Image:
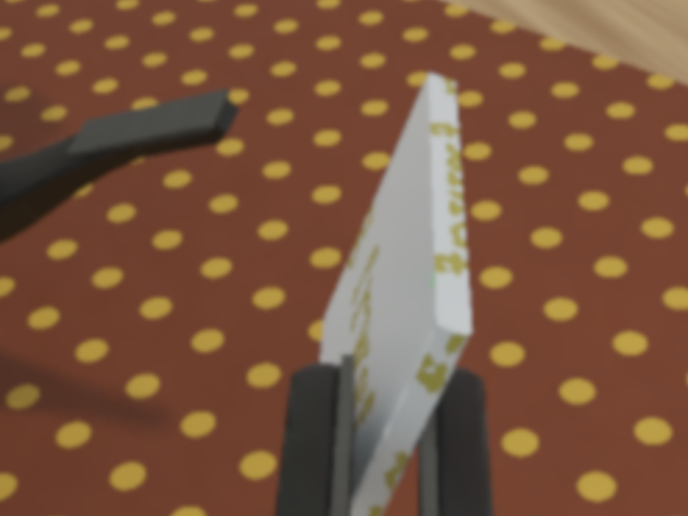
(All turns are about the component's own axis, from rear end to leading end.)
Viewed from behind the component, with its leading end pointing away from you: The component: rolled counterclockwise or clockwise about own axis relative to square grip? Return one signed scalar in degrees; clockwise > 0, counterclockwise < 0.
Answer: 19

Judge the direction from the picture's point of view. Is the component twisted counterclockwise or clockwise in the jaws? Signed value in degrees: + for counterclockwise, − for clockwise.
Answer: -19

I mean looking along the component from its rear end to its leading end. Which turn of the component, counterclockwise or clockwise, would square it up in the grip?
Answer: Counterclockwise
